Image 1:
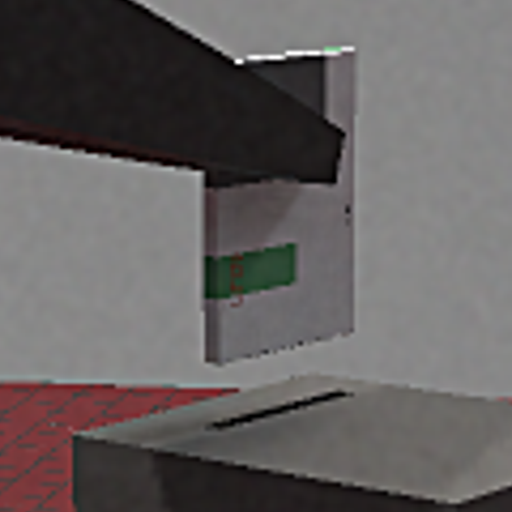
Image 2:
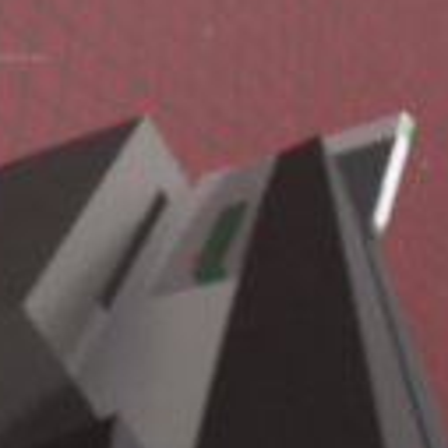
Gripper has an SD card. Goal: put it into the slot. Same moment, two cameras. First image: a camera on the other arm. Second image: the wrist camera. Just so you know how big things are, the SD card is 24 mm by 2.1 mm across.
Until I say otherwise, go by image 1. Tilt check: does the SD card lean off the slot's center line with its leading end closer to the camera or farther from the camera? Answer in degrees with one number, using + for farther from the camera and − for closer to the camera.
0
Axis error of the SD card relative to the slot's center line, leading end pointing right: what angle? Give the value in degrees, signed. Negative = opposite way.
0
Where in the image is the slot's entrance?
(280, 409)
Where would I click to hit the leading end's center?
(281, 347)
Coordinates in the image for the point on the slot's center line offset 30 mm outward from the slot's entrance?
(279, 139)
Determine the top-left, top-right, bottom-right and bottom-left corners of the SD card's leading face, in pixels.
(204, 363), (339, 331), (353, 333), (219, 365)
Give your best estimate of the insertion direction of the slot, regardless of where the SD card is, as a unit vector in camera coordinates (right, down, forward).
[0.02, 0.97, 0.26]
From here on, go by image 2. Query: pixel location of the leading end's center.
(178, 233)
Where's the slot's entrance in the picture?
(135, 246)
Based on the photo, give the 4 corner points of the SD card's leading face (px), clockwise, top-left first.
(201, 175), (208, 187), (151, 299), (143, 286)
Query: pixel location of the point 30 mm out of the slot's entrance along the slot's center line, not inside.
(328, 191)
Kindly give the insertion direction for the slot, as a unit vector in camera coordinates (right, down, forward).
[-0.83, 0.32, 0.45]
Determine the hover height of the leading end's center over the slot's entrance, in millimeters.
7.0
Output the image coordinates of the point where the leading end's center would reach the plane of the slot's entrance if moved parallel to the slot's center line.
(136, 245)
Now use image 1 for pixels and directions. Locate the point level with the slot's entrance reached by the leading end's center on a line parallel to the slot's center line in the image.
(281, 409)
